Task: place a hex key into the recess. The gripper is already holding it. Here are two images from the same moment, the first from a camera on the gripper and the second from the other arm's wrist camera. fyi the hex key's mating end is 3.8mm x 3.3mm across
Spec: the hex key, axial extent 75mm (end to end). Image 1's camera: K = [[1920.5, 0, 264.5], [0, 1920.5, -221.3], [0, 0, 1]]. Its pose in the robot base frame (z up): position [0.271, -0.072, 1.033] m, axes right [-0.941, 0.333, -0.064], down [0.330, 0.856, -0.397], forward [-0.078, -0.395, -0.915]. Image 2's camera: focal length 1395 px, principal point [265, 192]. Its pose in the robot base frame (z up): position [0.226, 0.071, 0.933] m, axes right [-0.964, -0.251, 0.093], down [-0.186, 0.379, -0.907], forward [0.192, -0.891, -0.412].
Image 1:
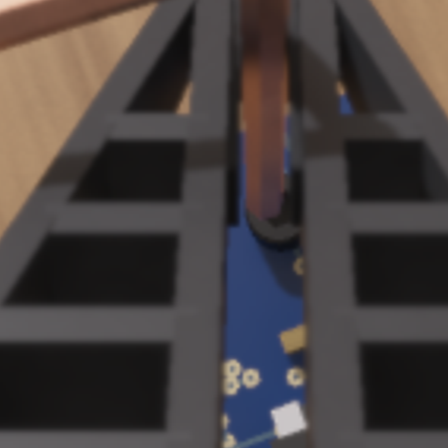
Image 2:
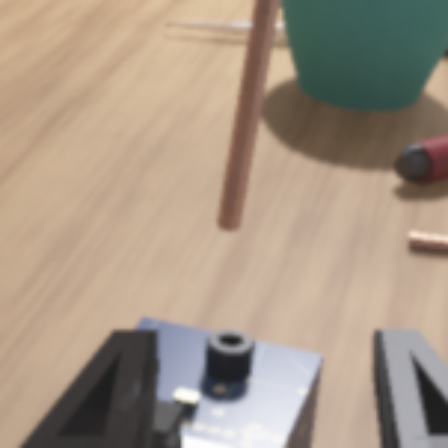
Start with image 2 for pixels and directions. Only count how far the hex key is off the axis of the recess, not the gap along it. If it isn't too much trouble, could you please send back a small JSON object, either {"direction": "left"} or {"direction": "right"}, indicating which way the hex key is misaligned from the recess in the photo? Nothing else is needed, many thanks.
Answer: {"direction": "left"}

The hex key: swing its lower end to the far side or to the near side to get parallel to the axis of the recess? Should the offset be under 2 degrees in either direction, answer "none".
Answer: none

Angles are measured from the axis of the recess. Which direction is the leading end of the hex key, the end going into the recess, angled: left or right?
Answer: left

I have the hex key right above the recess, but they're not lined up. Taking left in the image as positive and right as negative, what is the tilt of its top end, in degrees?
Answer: -4°
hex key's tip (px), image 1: [264, 202]
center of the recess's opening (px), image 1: [278, 207]
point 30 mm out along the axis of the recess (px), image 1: [260, 147]
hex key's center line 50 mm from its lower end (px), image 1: [264, 49]
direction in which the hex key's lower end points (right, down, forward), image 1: [0.00, 0.43, 0.90]
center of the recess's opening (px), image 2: [230, 340]
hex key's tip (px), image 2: [227, 227]
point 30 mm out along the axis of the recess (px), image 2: [247, 166]
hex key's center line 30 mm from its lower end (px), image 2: [261, 38]
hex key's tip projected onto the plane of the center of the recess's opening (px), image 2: [216, 348]
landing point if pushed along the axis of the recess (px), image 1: [277, 240]

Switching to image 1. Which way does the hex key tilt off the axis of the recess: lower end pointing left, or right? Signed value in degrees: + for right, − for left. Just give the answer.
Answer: -4
